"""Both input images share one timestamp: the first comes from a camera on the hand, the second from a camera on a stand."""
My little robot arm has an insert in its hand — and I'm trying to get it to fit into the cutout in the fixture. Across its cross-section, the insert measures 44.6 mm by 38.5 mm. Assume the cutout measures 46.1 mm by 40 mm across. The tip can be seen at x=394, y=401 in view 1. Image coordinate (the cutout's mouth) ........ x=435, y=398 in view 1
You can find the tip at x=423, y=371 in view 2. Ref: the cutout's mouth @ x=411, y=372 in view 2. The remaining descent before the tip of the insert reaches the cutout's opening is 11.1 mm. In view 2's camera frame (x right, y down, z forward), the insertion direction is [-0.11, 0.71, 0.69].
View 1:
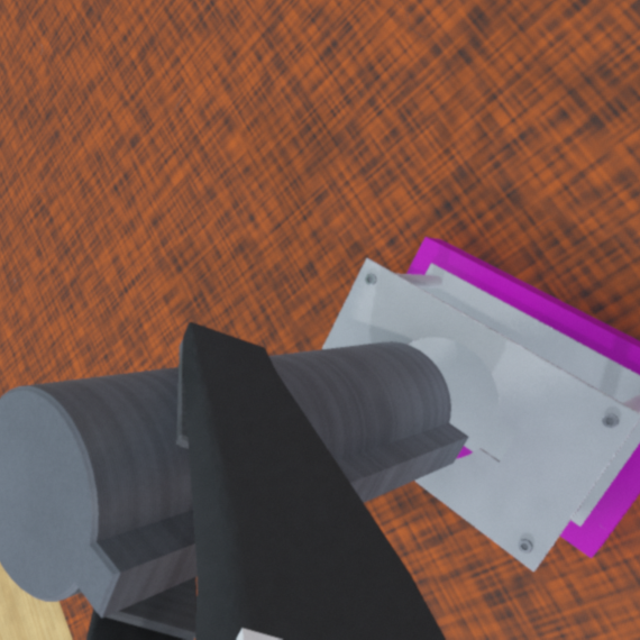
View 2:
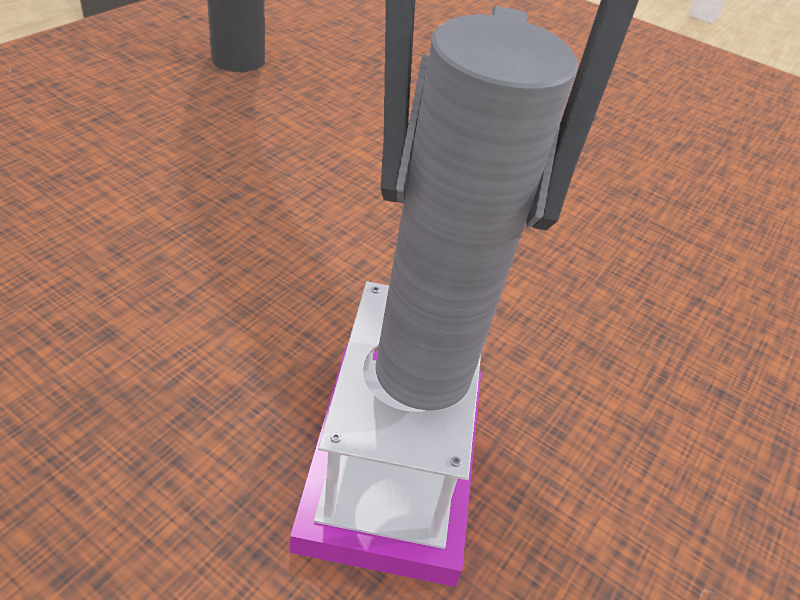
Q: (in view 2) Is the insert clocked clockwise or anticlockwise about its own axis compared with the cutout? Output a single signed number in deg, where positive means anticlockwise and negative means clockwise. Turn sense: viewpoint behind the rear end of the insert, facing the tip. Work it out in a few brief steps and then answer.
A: Across its tip, its midline runs from x=378, y=361 to x=468, y=380
Matched to the cutout, that would run from x=378, y=361 to x=468, y=380
So it's rolled about 0°
Answer: 0
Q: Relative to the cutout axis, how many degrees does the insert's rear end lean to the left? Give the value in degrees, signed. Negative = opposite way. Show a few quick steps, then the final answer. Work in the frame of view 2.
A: Tip at x=423, y=371
50 mm back along its center line: x=446, y=281
If it were straight, that would be at x=442, y=278
The difference has a component of 3.8 px to the right
At about 2.9 px/mm, that's 3.8 / 2.9 = 1.3 mm
Its rear end leans asin(1.3 / 50) = 1° that way, so its tip points to the left
Answer: -1
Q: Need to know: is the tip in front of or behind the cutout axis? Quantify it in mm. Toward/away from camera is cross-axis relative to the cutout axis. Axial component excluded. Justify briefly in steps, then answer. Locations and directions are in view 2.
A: View 2: tip at x=423, y=371, cutout at x=411, y=372
View 1: tip at x=394, y=401, cutout at x=435, y=398
Let g be the gap along the axis, d the offset away from view 2's camera, and s the offset to the right in view 2
s ≈ 4.8 mm
In view 2 it looks 1.4 mm out along the axis: 0.65 g + 0.76 d - 0.01 s = 1.4
In view 1 it looks 12.4 mm out along the axis: 0.41 g - 0.59 d + 0.69 s = 12.4
Solving: g = 11.2 mm, d = -7.6 mm
Answer: 7.6 mm in front
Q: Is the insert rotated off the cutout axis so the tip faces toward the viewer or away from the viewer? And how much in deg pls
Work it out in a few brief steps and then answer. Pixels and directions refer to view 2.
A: If it were straight, the insert would be seen about 41° from end-on
It's seen about 39° from end-on
Its rear end leans 41 - 39 = 2° toward the viewer, so its tip points away from the viewer
Answer: 2 degrees away
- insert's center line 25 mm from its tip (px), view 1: x=353, y=411
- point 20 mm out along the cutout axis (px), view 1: x=408, y=405
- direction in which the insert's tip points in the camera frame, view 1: [0.69, -0.02, 0.73]
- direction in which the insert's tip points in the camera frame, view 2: [-0.13, 0.69, 0.71]
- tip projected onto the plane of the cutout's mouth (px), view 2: x=419, y=388
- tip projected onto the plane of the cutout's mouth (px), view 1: x=409, y=397
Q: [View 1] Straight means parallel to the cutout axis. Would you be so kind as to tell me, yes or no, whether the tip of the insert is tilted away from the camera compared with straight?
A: No
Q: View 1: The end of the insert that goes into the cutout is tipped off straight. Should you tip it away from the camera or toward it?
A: away
